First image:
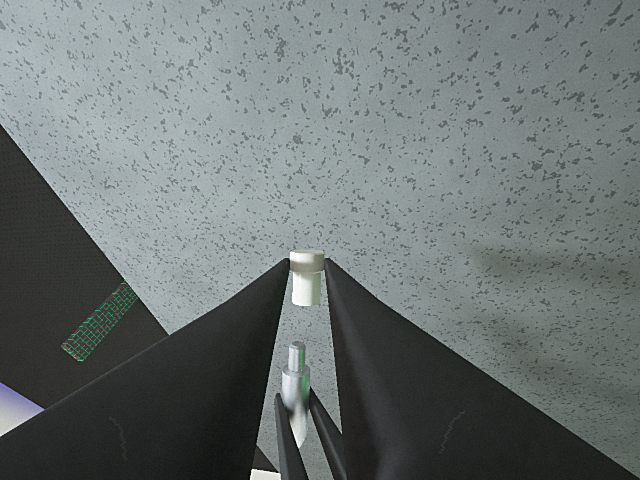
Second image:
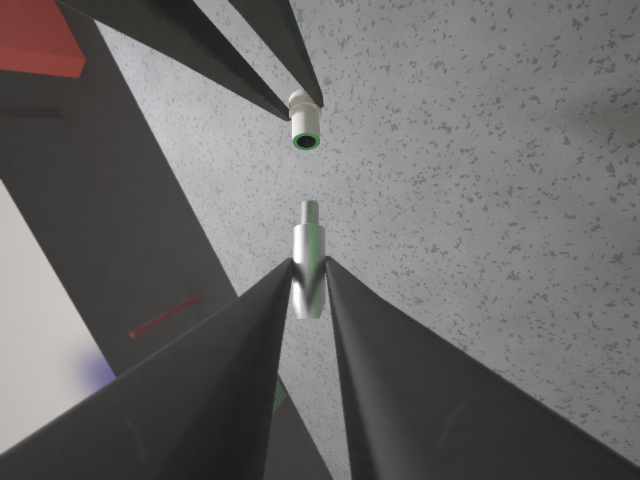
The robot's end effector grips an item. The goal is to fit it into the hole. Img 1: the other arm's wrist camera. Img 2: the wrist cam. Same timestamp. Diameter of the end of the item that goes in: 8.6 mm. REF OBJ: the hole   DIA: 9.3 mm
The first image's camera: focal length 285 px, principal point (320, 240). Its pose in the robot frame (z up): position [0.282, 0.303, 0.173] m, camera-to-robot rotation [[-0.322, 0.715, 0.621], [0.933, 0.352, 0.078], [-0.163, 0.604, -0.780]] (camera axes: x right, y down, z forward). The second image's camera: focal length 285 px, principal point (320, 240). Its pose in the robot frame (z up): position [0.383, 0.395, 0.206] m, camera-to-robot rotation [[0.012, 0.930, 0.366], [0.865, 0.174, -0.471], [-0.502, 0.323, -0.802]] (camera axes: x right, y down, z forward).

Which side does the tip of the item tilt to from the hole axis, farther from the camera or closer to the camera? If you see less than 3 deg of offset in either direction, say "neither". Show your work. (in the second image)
If it were straight, the item would be seen about 65° from end-on
It's seen about 64° from end-on
Its tail end leans 65 - 64 = 1° closer to the camera, so its tip points farther from the camera
=> neither
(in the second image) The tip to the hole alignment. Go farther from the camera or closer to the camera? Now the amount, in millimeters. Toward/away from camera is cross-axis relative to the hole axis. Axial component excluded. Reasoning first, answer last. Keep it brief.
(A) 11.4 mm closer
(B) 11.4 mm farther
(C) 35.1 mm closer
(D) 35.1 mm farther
The second image: tip at (309, 202), hole at (306, 141)
The first image: tip at (297, 343), hole at (306, 301)
Let g be the gap along the axis, d the offset away from the second image's camera, and s the offset to the right in the second image
s ≈ 0.8 mm
In the second image it looks 27.6 mm out along the axis: 0.8 g + 0.6 d = 27.6
In the first image it looks 21.5 mm out along the axis: 0.95 g - 0.27 d - 0.14 s = 21.5
Solving: g = 26.0 mm, d = 11.4 mm
=> A
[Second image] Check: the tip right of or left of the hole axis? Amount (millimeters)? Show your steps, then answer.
Tip at (309, 202), hole at (306, 141)
Gap along the axis ≈ 25.9 mm
Pushed straight in, it lands at (308, 156)
Its miss has a component of 1.7 px right
Scale that way ≈ 2.04 px/mm
Offset = 1.7 / 2.04 = 0.8 mm
=> right, 0.8 mm
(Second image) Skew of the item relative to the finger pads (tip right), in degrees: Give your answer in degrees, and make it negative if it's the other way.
+2
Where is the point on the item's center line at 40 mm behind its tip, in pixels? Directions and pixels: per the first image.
(294, 416)
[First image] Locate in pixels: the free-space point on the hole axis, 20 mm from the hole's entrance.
(306, 341)
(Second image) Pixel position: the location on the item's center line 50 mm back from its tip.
(308, 308)
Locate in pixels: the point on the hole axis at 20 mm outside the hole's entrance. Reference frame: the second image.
(307, 179)
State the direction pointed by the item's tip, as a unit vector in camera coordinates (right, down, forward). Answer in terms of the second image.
[0.00, -0.95, 0.31]
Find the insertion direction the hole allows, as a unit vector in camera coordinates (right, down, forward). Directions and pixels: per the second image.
[-0.04, -0.95, 0.30]
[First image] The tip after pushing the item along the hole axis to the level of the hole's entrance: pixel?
(298, 295)
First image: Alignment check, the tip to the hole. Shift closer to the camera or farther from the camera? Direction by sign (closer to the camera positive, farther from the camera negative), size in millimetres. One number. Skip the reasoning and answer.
+10.6
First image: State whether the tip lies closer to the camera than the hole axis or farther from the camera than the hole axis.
farther
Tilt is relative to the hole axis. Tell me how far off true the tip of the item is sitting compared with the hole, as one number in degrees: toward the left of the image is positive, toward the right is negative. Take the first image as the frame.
-2°
